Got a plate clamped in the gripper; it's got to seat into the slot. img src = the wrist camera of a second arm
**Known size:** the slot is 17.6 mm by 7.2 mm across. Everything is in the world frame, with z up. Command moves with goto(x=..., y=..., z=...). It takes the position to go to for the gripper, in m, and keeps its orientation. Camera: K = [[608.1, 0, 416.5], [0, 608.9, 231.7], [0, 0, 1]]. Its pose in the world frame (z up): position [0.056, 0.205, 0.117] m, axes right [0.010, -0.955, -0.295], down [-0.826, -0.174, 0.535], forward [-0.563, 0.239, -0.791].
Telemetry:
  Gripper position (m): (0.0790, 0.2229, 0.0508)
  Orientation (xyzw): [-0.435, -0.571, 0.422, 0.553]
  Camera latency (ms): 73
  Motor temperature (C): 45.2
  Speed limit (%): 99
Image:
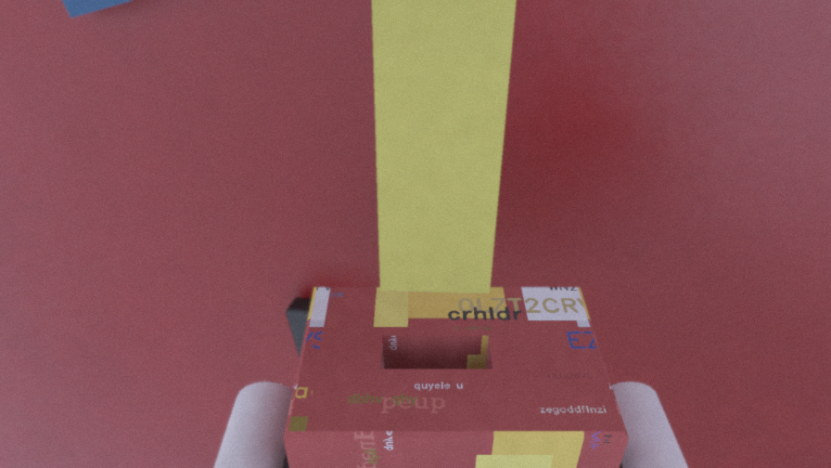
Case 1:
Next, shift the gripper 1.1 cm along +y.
goto(x=0.0790, y=0.2339, z=0.0508)
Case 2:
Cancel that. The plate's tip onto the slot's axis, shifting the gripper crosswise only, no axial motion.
goto(x=0.0791, y=0.2229, z=0.0491)
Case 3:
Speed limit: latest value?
99%
